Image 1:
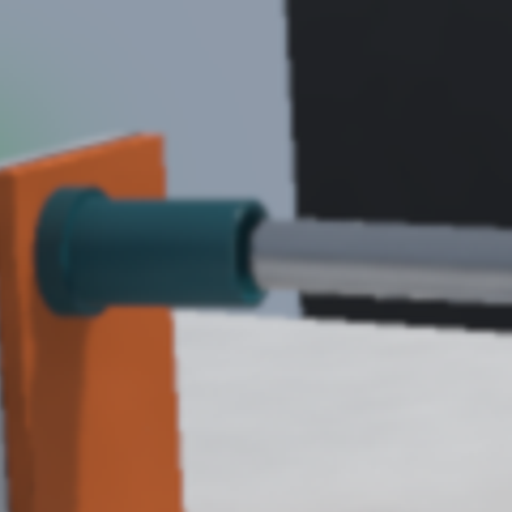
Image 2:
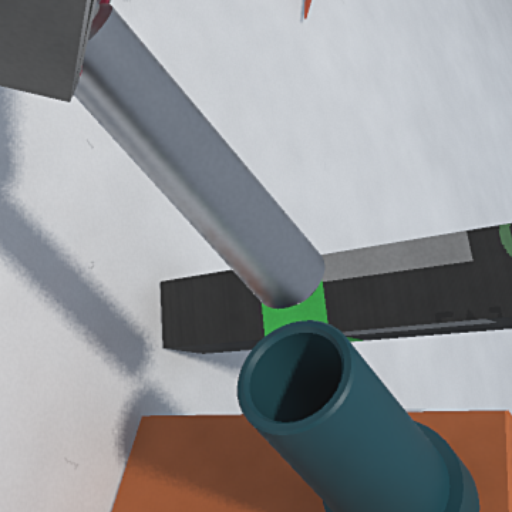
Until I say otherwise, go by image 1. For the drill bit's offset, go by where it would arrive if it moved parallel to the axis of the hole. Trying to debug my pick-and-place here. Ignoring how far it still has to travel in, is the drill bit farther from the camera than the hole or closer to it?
Closer
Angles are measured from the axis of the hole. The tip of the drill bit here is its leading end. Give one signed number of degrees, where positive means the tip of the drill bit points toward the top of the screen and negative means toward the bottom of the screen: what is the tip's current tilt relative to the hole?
2
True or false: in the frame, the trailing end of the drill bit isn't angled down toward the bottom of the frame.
False
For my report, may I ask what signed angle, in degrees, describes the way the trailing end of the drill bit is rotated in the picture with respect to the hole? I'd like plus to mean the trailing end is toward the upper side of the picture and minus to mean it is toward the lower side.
-2°
